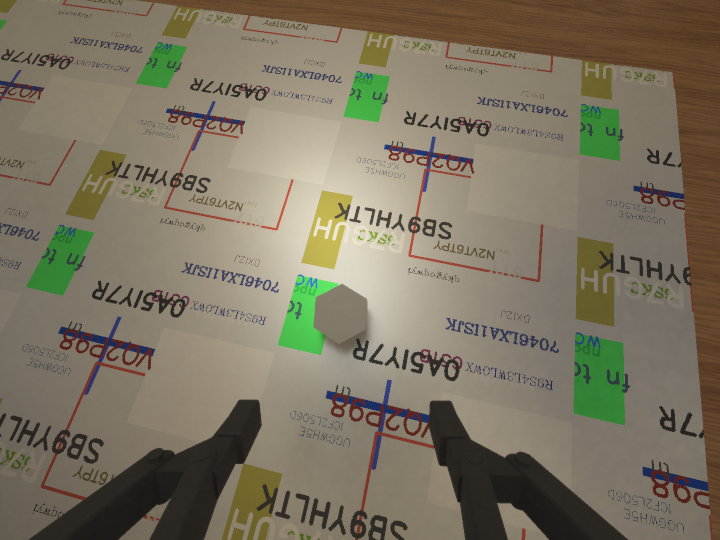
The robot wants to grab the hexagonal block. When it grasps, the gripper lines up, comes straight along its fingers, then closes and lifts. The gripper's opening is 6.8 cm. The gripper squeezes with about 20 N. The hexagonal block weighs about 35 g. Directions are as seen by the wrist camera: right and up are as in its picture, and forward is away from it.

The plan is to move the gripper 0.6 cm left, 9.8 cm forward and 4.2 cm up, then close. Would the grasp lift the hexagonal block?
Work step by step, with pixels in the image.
Open fingertips: (296, 292) and (390, 291)
Their height above the table: 3.0 cm
Way in: clear.
The fingers overlap it by 0.7 cm from their tips.
Width at the pads: 3.6 cm
Once gripped, the pads press on it head-on.
Weight: about 35 g
Center of mass: (342, 316)
The pads can hold that.
Answer: Yes
